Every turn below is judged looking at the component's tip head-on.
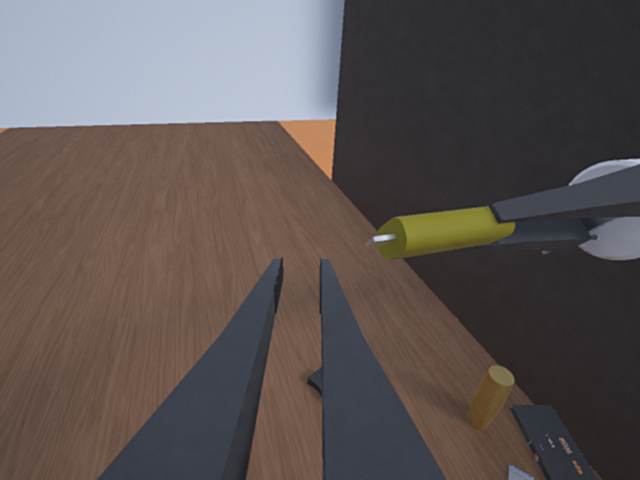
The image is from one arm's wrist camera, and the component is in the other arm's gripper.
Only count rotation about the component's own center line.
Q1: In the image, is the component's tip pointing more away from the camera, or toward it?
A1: toward

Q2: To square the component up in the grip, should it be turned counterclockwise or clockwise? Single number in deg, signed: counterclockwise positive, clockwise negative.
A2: 8
